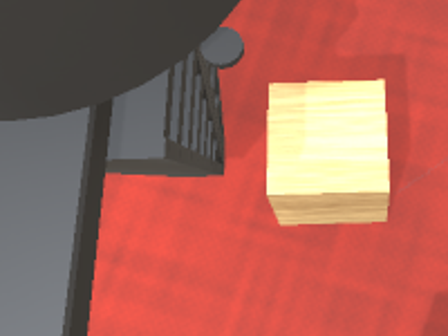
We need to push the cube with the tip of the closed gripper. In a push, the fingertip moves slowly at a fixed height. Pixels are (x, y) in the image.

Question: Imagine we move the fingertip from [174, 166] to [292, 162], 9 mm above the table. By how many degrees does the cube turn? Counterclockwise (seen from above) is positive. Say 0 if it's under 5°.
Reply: 0
